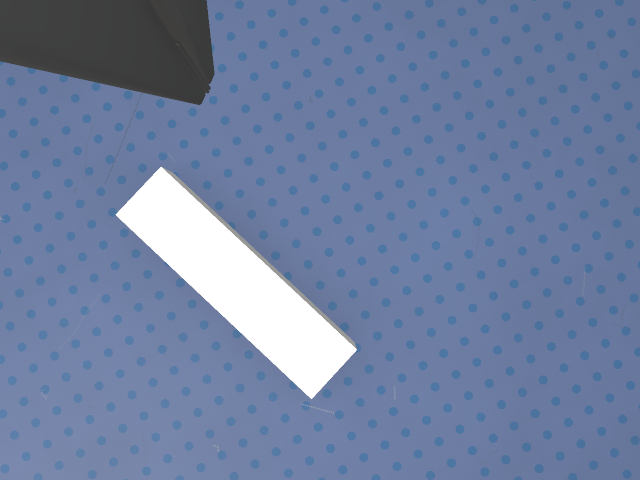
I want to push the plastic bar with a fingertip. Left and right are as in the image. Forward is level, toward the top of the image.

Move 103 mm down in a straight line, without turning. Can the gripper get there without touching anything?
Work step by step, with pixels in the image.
Path of the gripper's tip: (186, 81) to (257, 170)
Height above the table: 97 mm to -7 mm
After 97 mm, a finger hits the table at (265, 173).
Answer: No.
